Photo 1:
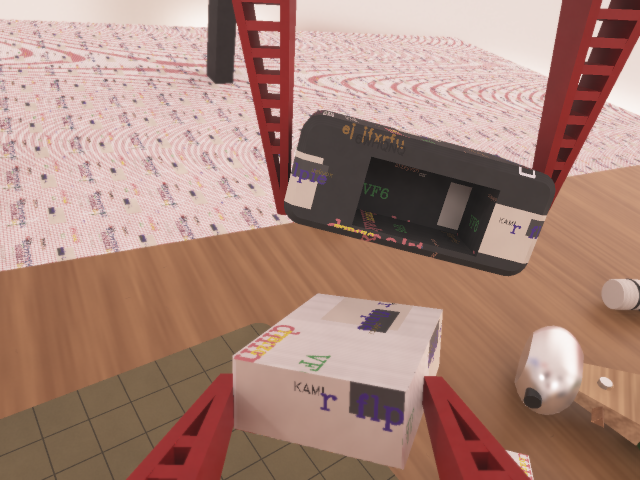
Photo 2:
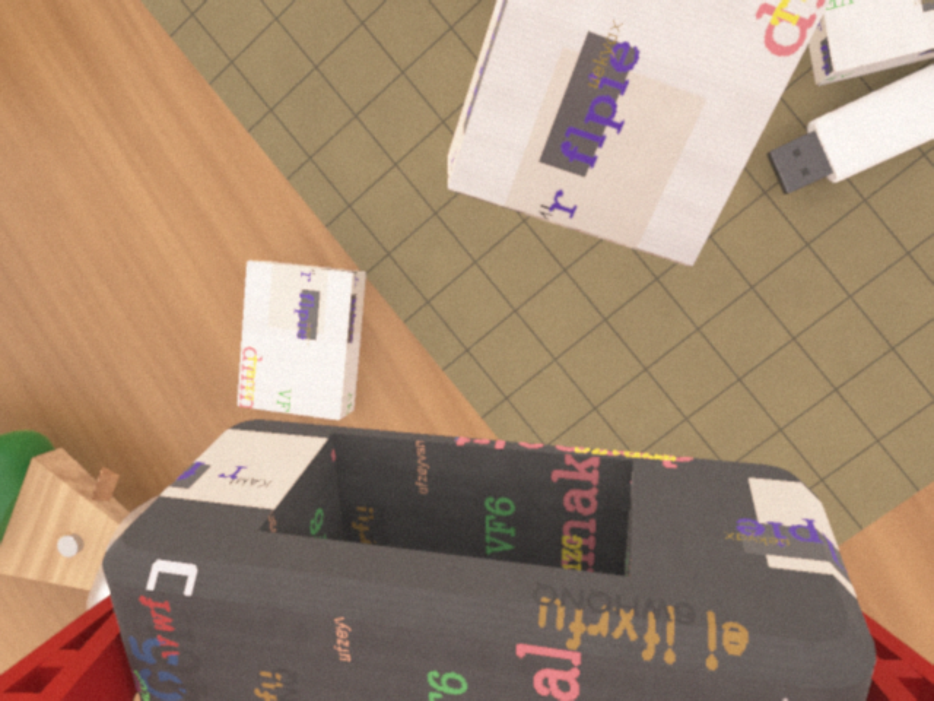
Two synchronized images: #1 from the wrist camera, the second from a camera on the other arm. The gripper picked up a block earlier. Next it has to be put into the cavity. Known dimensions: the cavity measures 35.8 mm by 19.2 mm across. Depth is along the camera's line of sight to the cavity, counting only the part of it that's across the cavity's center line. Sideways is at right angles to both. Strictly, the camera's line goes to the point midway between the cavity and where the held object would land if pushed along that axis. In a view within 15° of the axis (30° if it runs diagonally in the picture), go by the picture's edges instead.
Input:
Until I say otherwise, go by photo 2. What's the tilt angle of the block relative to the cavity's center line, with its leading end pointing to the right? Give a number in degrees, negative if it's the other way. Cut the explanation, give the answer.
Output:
-20
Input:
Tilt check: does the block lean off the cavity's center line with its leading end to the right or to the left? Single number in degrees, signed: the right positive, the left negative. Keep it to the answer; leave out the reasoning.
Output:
-20
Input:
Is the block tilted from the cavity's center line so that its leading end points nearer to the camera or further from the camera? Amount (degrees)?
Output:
further, 4°
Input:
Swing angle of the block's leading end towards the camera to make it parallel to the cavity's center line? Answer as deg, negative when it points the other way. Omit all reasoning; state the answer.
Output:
4
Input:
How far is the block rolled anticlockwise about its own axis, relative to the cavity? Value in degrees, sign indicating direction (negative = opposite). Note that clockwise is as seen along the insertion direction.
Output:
14
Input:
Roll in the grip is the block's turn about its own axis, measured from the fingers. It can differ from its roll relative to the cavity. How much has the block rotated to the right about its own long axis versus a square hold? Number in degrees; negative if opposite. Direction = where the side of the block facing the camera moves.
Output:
-1
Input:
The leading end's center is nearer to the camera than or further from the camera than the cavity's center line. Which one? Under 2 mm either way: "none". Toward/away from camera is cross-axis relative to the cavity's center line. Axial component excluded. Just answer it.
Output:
further
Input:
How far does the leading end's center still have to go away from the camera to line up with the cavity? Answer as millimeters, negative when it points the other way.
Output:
-25
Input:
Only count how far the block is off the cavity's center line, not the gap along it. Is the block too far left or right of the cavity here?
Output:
right
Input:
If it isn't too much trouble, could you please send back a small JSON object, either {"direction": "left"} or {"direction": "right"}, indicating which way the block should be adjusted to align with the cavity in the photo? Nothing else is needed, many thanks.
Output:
{"direction": "left"}
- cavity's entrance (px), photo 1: [425, 207]
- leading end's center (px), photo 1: [376, 328]
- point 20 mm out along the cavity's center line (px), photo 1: [441, 226]
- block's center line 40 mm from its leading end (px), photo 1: [316, 407]
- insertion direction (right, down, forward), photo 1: [0.02, -0.28, 0.96]
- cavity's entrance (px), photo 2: [457, 493]
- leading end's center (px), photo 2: [564, 210]
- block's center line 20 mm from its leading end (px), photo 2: [633, 43]
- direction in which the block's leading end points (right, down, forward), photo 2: [-0.31, 0.83, 0.46]
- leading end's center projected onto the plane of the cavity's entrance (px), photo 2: [560, 385]
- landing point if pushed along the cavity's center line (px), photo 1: [369, 290]
